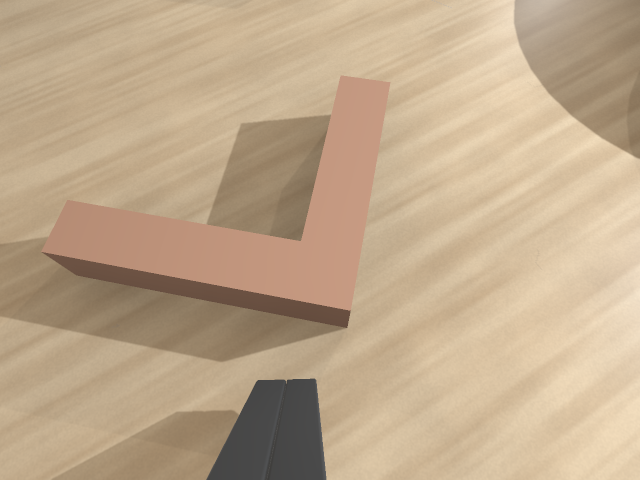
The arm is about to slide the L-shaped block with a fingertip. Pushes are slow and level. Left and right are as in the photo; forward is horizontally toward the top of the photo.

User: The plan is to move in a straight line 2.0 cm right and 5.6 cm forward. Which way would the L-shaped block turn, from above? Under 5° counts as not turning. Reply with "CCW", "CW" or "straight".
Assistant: CCW
